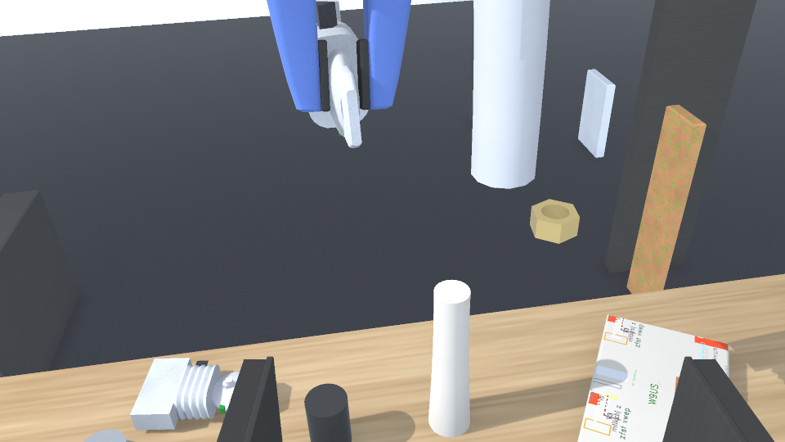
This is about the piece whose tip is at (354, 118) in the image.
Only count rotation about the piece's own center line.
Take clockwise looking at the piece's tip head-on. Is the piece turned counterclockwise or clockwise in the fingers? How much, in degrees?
counterclockwise, 7°
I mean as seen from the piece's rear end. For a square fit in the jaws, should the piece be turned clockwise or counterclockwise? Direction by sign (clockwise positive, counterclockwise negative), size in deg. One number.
-7
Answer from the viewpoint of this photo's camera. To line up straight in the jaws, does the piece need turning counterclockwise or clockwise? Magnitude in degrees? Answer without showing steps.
clockwise, 7°
